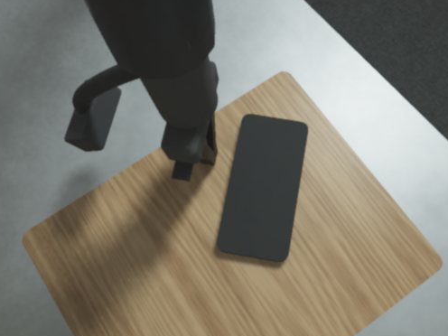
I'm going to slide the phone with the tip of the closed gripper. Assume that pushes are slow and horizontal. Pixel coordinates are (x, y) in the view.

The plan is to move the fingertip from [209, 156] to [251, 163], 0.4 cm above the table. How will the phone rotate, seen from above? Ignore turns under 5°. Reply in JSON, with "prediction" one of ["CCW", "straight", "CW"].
{"prediction": "CW"}
